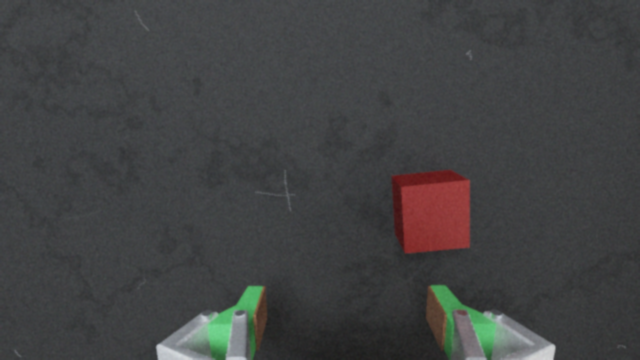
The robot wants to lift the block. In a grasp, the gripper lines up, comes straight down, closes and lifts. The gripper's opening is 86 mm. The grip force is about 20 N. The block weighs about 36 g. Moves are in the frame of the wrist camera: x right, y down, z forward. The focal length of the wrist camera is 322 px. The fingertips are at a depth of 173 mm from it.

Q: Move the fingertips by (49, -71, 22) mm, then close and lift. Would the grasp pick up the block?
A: Yes

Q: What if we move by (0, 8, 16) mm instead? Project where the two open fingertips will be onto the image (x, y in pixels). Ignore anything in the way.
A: (271, 305) and (417, 305)

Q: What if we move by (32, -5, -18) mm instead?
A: (326, 307) and (507, 306)

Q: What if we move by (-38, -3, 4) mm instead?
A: (198, 294) and (355, 294)

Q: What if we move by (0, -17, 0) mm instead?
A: (266, 270) and (426, 269)

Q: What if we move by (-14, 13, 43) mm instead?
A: (256, 297) and (384, 296)

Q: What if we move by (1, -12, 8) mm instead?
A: (269, 276) and (423, 275)
